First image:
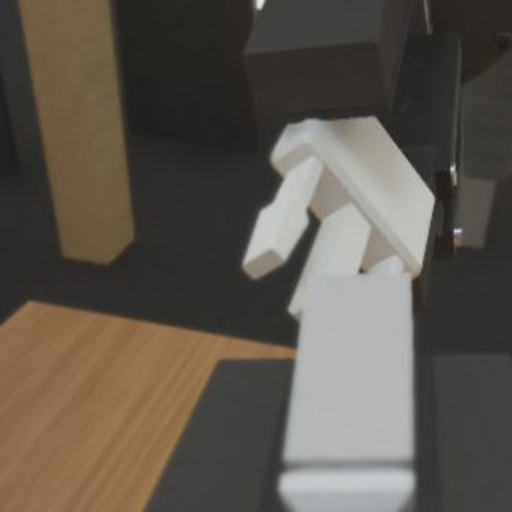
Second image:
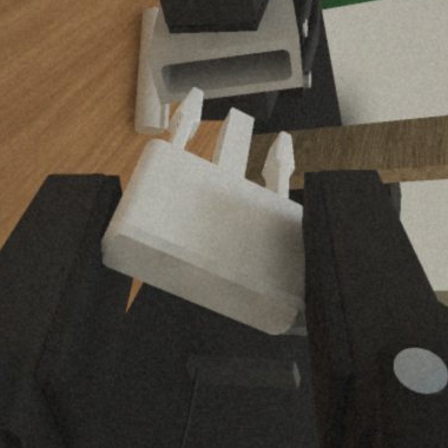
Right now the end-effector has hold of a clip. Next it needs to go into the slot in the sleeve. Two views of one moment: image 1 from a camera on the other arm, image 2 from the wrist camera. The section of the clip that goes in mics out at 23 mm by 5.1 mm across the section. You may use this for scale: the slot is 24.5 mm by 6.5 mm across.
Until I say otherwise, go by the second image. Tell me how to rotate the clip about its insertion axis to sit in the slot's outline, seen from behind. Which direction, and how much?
Counterclockwise, 35 degrees
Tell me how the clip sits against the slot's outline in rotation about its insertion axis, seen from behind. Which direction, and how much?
Clockwise, 35 degrees
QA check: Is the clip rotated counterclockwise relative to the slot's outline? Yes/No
No
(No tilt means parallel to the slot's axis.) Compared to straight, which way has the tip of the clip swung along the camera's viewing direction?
Away from the camera
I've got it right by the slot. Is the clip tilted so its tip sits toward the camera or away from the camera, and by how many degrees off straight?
Tip away from the camera, 7°
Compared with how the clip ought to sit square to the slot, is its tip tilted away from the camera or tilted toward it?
Away from the camera
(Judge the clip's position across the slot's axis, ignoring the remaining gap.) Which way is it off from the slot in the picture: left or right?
Right
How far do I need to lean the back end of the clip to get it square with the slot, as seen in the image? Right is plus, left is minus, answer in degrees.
6°
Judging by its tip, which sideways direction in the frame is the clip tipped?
Right
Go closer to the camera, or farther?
Closer.
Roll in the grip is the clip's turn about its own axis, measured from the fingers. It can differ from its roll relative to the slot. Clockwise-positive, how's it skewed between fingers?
+28°
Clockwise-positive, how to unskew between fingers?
-28°
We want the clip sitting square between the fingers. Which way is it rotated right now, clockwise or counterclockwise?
Right now it's rotated clockwise, by 28°.
